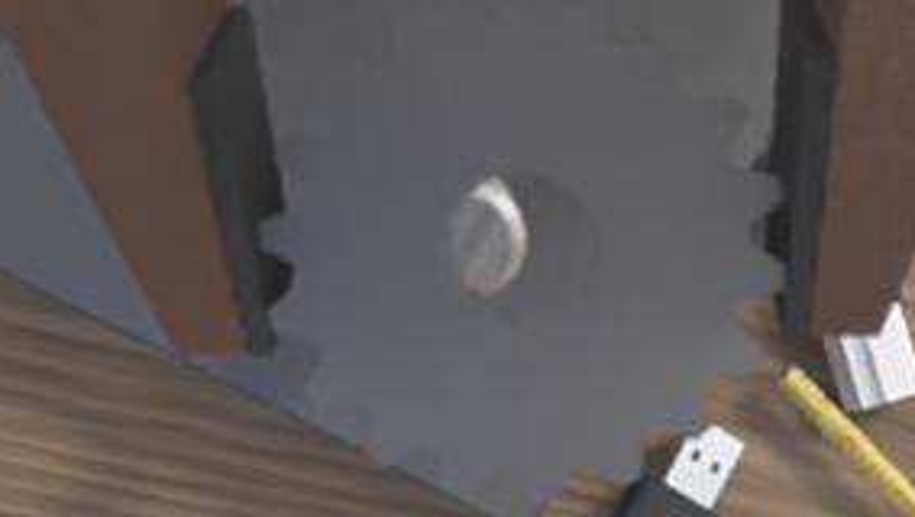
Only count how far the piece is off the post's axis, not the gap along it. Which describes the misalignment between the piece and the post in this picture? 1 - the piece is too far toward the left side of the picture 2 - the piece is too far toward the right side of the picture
2
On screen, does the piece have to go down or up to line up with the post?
Down
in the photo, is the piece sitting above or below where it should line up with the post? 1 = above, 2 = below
1
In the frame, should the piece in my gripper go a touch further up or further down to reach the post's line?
down
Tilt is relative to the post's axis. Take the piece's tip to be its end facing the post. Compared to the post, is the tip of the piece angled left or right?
Right.
